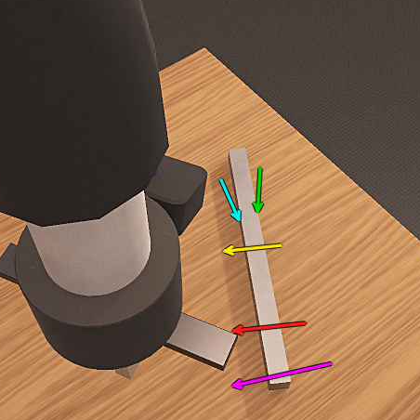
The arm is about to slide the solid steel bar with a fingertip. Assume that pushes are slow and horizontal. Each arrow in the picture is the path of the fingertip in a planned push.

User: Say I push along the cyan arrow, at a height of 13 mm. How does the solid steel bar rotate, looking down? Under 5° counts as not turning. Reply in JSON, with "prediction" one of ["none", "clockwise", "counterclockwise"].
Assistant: {"prediction": "none"}

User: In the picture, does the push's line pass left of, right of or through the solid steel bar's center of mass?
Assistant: Through it

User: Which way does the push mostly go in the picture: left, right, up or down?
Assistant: down

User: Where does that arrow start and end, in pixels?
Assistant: From (221, 179) to (238, 219)
